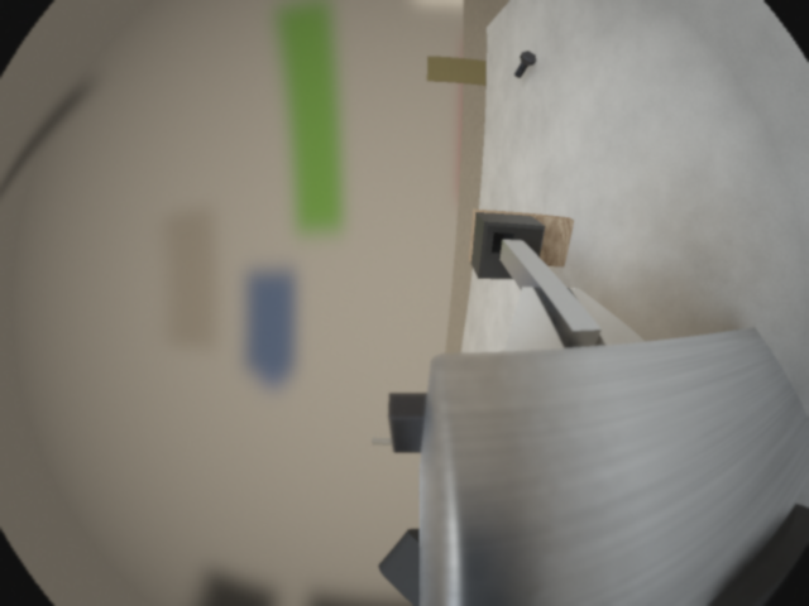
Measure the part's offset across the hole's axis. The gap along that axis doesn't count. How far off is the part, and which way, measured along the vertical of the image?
2 mm toward the top
